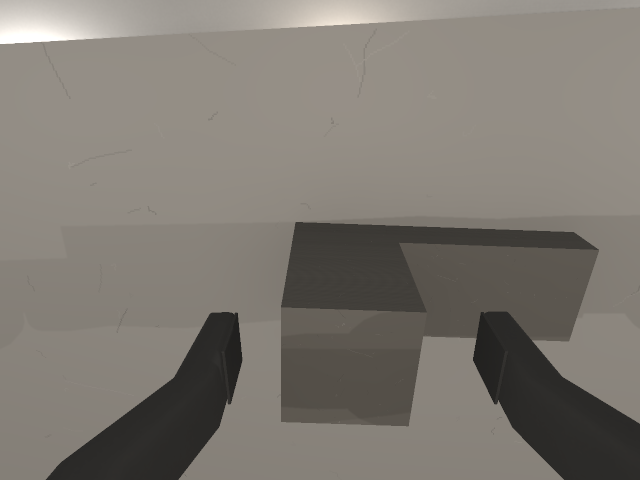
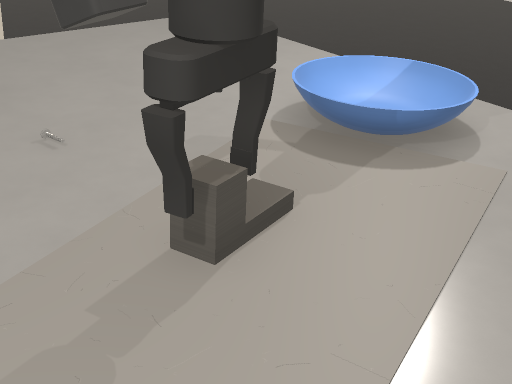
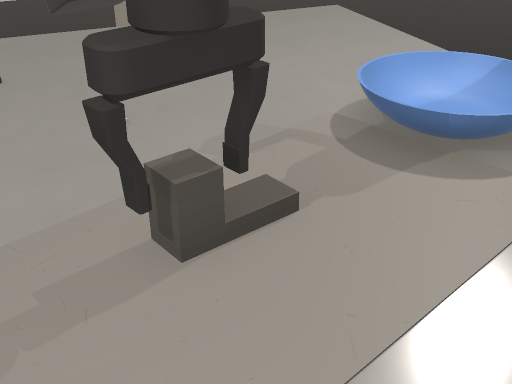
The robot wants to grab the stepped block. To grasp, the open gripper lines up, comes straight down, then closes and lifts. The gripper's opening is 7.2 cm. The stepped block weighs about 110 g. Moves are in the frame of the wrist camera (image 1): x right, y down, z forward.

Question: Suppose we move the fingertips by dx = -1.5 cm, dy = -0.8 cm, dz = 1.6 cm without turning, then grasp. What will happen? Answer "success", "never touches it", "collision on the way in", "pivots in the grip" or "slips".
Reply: success

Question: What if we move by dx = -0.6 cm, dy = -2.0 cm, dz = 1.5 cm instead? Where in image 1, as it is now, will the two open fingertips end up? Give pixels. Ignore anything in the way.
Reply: (232, 269) and (443, 268)

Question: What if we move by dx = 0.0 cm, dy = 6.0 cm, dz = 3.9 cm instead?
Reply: (258, 466) and (440, 466)

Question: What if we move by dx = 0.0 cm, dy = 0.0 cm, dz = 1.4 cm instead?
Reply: (248, 327) and (460, 326)

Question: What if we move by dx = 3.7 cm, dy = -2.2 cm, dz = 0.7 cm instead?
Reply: (360, 264) and (585, 264)

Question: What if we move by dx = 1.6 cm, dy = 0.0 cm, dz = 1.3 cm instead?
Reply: (295, 328) and (511, 327)

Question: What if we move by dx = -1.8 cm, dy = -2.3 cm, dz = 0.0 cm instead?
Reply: (180, 262) and (416, 261)
